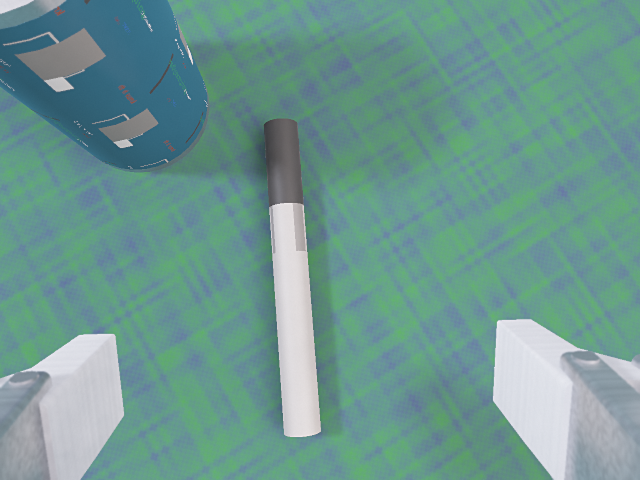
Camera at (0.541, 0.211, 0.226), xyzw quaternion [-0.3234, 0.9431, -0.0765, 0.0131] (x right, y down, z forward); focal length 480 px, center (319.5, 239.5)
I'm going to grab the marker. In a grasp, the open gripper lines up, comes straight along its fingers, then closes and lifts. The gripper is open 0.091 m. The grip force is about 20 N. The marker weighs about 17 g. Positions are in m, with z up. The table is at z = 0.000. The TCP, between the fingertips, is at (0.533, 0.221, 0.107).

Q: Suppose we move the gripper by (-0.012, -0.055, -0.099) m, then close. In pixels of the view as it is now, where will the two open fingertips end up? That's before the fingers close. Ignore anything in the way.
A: (303, 266) and (500, 260)

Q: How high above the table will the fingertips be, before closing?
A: 0.007 m

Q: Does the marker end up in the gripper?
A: No

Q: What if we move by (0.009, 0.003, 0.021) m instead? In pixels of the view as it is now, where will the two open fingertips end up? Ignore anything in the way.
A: (32, 371) and (491, 354)

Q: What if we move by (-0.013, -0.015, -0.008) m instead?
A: (209, 357) and (556, 344)
